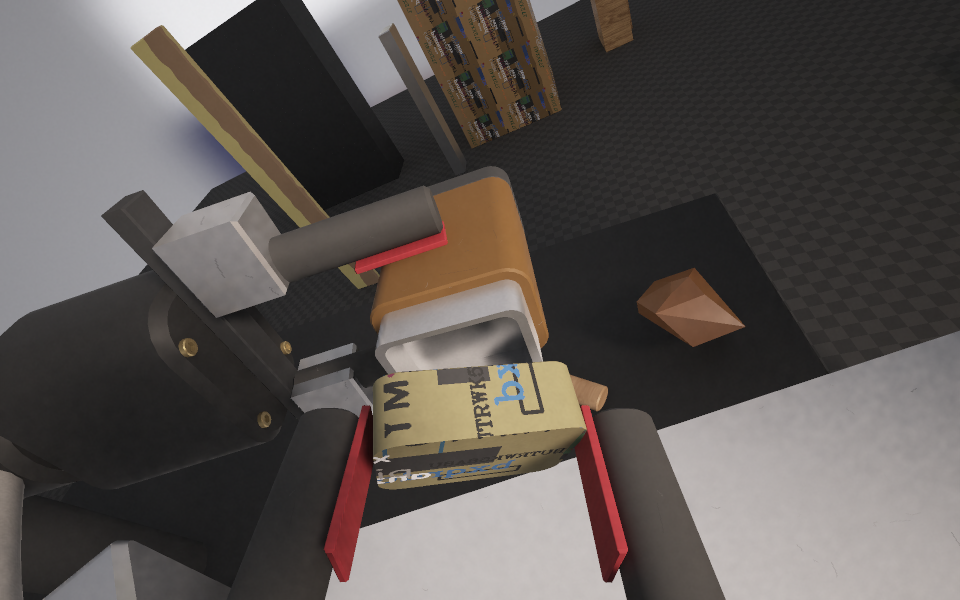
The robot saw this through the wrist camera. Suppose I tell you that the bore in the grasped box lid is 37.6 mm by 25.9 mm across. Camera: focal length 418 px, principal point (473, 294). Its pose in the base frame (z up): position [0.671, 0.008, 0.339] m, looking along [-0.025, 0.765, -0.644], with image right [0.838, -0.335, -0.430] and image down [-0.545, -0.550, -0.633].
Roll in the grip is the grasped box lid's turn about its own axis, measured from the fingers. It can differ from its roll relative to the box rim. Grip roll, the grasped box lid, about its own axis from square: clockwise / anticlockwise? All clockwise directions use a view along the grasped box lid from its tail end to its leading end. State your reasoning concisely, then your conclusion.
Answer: Across its leading end, its midline runs from (375, 404) to (554, 389)
Square in the fingers, that would run from (376, 409) to (556, 383)
So it's rolled about 8° clockwise
Answer: clockwise
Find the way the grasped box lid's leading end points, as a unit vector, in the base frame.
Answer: [0.29, 0.94, 0.18]
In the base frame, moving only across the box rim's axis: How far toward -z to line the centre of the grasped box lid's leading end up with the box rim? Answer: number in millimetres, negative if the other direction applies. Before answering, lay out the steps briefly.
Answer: Move to the right ≈ -1.3 mm, along [0.85, -0.31, -0.43]
Move further from the camera ≈ 1.9 mm, along [-0.44, 0.06, -0.90]
z: -1.3 × -0.43 + 1.9 × -0.9 = -1.2 mm
Answer: 1.2
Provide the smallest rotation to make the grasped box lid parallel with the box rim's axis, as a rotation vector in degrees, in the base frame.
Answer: [-14, 4, 0]
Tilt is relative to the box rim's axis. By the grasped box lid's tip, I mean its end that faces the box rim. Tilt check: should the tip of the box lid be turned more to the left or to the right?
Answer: right
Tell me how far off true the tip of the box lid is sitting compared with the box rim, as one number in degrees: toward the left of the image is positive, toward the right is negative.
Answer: 7°
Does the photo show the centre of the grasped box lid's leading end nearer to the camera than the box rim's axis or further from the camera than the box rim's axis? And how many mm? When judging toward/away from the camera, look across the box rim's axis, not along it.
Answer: nearer, 1.9 mm
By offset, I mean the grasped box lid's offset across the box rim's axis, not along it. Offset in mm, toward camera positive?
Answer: 1.9 mm
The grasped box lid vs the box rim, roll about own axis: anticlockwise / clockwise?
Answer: clockwise
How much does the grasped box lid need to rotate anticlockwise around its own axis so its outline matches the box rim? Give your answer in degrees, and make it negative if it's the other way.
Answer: 25
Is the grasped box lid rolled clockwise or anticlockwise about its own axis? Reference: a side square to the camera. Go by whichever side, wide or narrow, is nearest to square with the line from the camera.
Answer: clockwise
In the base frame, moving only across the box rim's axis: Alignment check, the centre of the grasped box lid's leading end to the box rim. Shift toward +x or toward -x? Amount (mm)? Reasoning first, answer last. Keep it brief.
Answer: Move to the right ≈ -1.3 mm, along [0.85, -0.31, -0.43]
Move further from the camera ≈ 1.9 mm, along [-0.44, 0.06, -0.90]
x: -1.3 × 0.85 + 1.9 × -0.44 = -1.9 mm
Answer: -x, 1.9 mm
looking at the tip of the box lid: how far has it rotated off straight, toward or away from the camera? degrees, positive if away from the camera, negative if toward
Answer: -13°
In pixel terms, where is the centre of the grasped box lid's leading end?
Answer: (468, 396)
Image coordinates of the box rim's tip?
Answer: (462, 362)
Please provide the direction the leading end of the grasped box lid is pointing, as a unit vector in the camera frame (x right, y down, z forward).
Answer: [-0.15, -0.79, 0.60]
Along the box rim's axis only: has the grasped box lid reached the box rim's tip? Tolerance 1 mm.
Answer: no
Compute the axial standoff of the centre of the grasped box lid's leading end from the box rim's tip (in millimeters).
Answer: 11.4 mm
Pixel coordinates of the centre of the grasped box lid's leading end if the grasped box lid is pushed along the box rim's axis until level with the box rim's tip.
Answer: (467, 357)
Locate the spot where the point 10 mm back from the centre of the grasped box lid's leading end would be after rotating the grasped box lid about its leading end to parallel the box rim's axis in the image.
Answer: (469, 437)
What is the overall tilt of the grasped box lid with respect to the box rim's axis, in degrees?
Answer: 15°
